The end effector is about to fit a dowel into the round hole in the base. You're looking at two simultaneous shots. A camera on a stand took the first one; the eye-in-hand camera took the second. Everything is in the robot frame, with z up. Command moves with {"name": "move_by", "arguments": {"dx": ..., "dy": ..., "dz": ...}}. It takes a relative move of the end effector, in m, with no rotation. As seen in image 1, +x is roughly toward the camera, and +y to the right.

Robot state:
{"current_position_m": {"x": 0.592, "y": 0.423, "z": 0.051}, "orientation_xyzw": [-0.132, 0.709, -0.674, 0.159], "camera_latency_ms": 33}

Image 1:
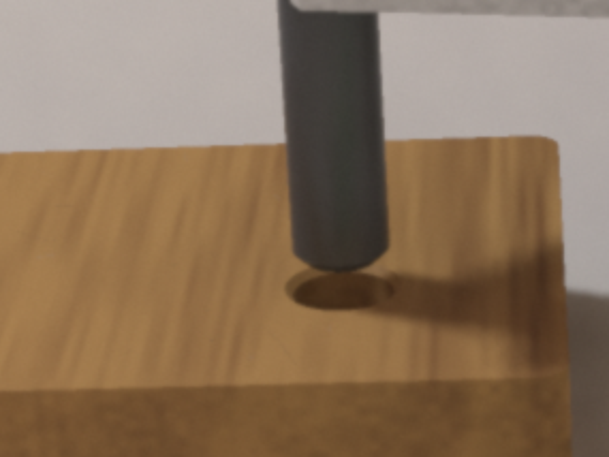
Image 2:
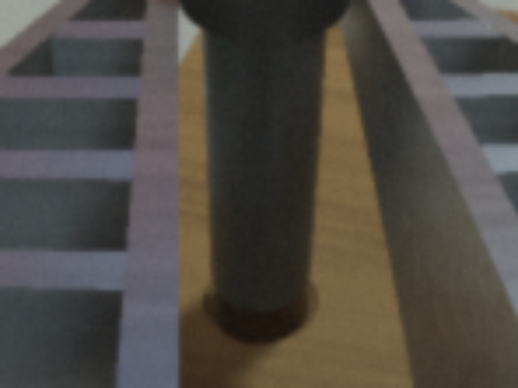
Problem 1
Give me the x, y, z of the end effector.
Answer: {"x": 0.592, "y": 0.423, "z": 0.051}
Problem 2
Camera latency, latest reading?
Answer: 33 ms
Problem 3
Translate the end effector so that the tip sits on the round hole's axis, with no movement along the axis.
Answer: {"name": "move_by", "arguments": {"dx": 0.000, "dy": 0.000, "dz": 0.000}}
